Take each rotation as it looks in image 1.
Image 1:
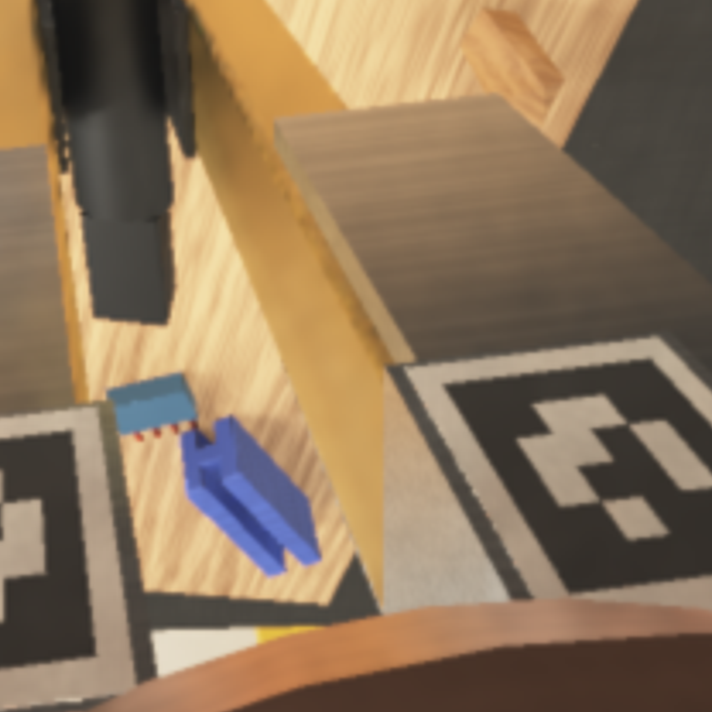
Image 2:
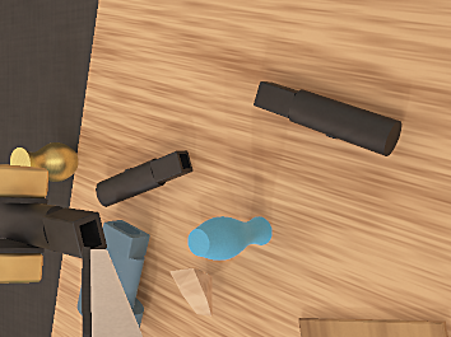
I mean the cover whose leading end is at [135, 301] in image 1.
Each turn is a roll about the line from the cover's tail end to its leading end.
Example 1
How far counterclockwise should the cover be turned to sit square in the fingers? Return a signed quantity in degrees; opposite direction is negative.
19
